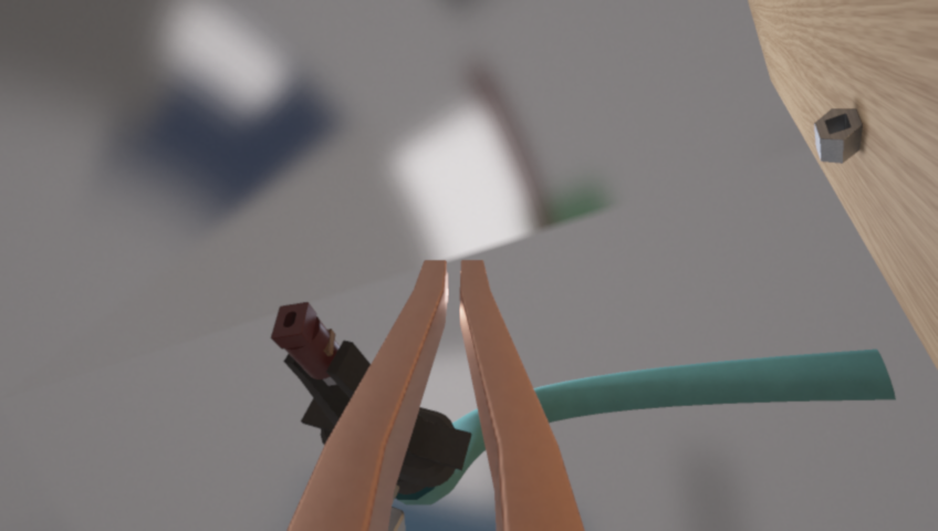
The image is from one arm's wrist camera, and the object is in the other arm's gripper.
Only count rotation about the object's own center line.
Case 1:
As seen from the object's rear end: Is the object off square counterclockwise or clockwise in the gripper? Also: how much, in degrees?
clockwise, 22°
